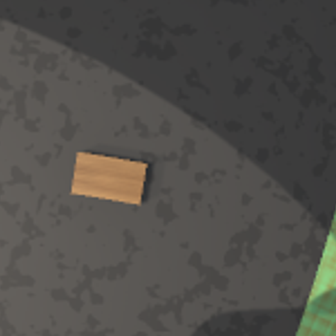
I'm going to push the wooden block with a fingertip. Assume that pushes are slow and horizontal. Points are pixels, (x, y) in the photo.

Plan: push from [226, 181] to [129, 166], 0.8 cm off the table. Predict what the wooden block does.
It slides, and turns counterclockwise by about 20° (seen from above).
